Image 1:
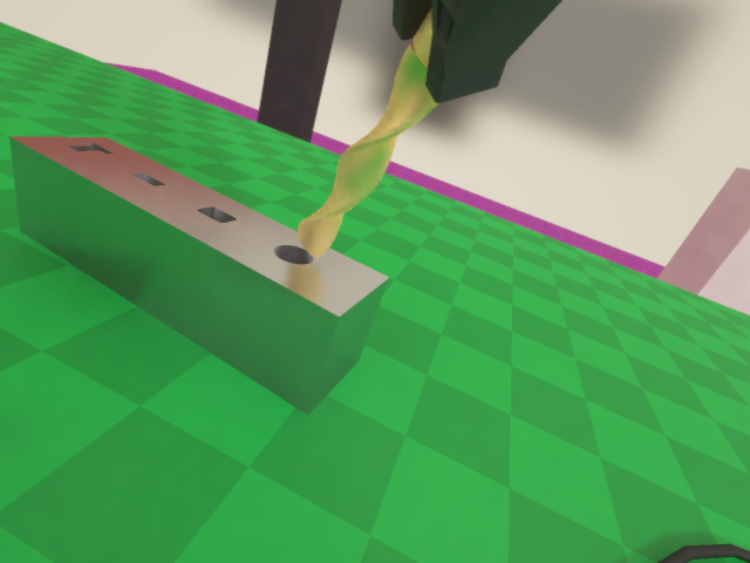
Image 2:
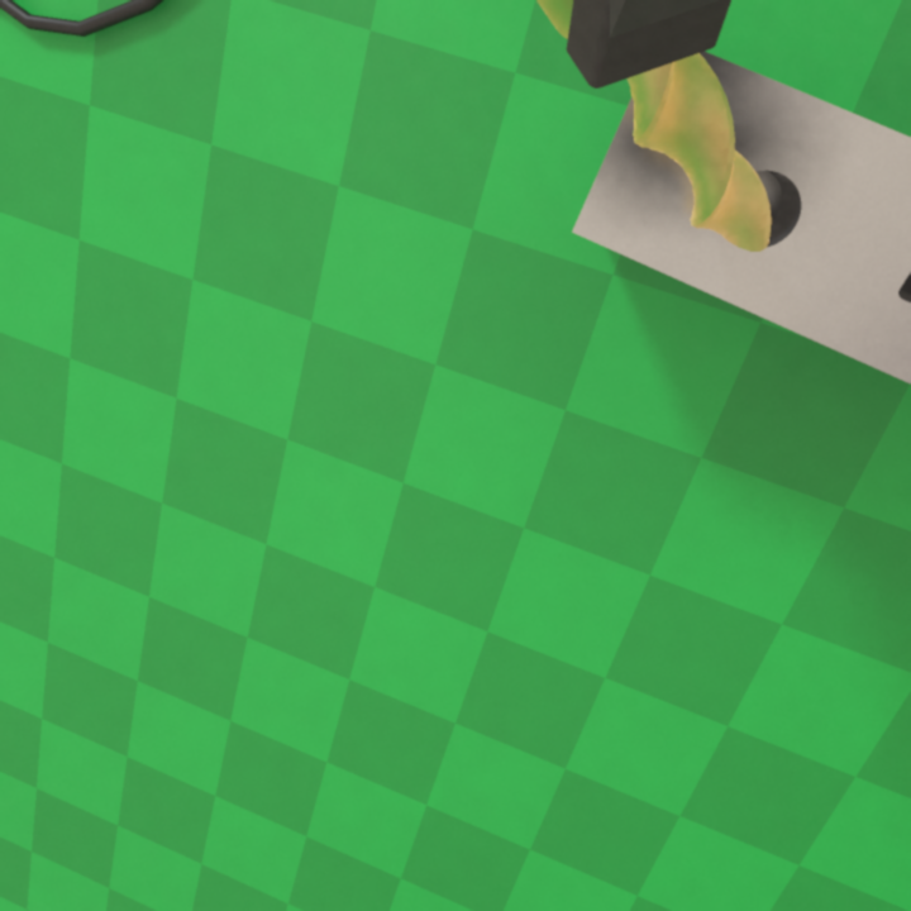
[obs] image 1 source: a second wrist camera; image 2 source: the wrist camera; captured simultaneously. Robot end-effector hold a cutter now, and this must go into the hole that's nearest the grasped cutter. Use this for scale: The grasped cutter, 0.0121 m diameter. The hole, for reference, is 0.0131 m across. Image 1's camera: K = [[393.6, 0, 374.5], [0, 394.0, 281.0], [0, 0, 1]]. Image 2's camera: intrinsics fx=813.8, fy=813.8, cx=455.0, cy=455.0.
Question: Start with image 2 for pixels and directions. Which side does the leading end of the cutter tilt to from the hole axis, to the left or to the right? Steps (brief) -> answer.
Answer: Leading end at (739, 228)
50 mm back along its center line: (659, 82)
If it were straight, that would be at (765, 265)
The difference has a component of 123.3 px to the left
At about 8.86 px/mm, that's 123.3 / 8.86 = 13.9 mm
Its back end leans asin(13.9 / 50) = 16° that way, so its leading end points to the right
So: Right
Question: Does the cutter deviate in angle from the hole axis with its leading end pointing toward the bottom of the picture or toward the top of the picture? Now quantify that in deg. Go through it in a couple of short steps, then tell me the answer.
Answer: Leading end at (739, 228)
50 mm back along its center line: (659, 82)
If it were straight, that would be at (765, 265)
The difference has a component of 182.0 px toward the top of the picture
At about 9.05 px/mm, that's 182.0 / 9.05 = 20.1 mm
Its back end leans asin(20.1 / 50) = 24° that way, so its leading end points toward the bottom of the picture
So: 24° down
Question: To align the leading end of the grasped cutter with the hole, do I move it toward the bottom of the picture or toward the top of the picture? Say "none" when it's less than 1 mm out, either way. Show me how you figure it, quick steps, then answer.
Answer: Leading end at (739, 228), hole at (761, 210)
Gap along the axis ≈ 4.1 mm
Pushed straight in, it lands at (737, 226)
Its miss has a component of 16.9 px toward the bottom of the picture
Scale that way ≈ 5.97 px/mm
Offset = 16.9 / 5.97 = 2.8 mm
So: Up
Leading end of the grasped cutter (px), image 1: (309, 243)
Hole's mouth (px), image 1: (294, 254)
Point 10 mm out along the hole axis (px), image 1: (300, 226)
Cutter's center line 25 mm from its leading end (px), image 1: (342, 195)
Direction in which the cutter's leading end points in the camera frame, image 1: [-0.50, 0.48, 0.72]
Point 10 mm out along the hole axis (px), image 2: (766, 214)
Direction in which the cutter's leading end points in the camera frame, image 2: [0.49, 0.11, 0.86]
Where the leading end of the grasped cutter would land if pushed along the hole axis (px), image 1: (306, 254)
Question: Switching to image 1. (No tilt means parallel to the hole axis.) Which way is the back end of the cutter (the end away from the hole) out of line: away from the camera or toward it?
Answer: Toward it
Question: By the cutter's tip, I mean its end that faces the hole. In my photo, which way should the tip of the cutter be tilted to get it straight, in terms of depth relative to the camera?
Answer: Toward the camera
